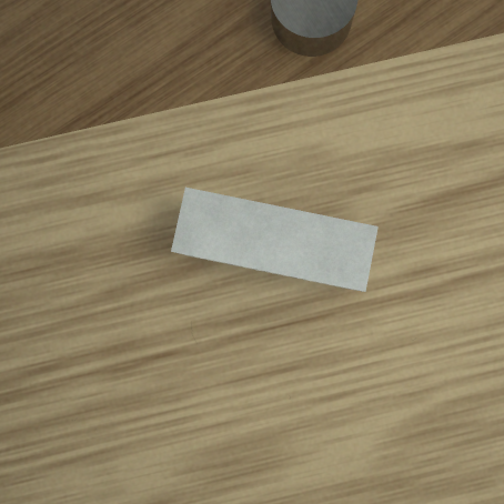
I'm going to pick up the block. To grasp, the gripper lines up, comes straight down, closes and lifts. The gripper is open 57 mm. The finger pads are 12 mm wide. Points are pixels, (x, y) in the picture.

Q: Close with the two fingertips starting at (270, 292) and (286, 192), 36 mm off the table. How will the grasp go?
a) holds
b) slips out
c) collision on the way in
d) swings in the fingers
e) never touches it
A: a
